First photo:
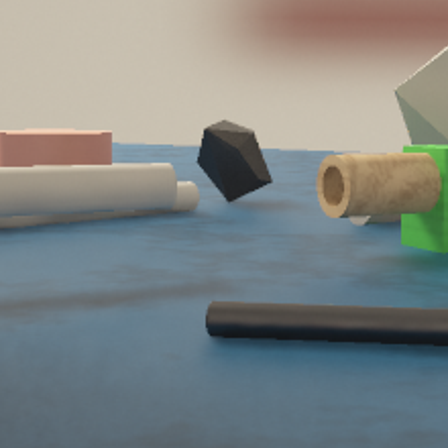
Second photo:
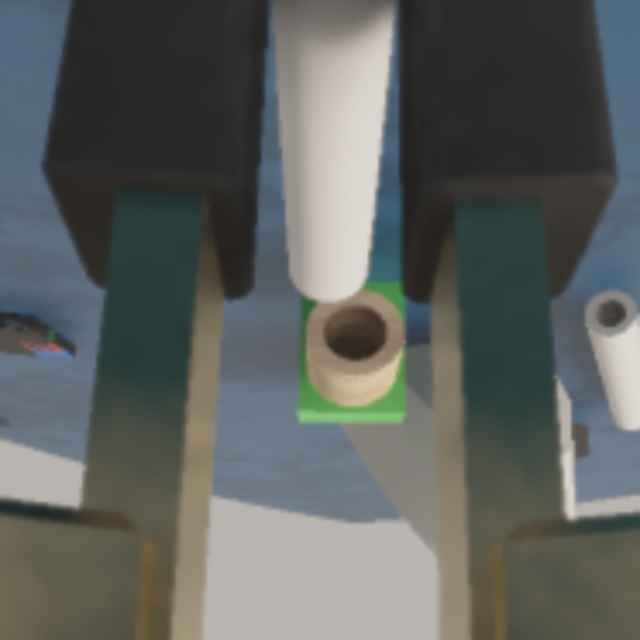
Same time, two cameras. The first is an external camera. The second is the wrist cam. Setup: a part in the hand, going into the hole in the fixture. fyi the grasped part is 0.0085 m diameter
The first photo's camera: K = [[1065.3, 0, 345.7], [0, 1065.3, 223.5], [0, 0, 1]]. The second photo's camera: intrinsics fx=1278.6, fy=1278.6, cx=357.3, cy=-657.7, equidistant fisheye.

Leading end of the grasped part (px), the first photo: (168,185)
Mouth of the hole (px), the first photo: (332,186)
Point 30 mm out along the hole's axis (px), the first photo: (201,191)
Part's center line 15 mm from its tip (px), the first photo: (90,188)
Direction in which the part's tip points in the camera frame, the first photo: [0.85, -0.05, 0.53]
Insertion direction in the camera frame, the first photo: [0.85, -0.05, 0.53]
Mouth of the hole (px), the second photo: (355,332)
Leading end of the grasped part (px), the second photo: (328,267)
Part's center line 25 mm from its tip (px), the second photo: (329,194)
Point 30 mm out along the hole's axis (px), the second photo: (361,274)
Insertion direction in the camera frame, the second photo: [-0.02, 0.85, 0.52]
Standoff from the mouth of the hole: 38.5 mm
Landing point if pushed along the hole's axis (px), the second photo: (326,343)
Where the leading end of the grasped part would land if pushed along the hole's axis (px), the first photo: (342,179)

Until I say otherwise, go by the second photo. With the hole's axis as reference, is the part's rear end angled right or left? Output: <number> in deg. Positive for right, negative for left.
0

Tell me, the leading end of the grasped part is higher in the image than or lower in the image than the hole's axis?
Lower
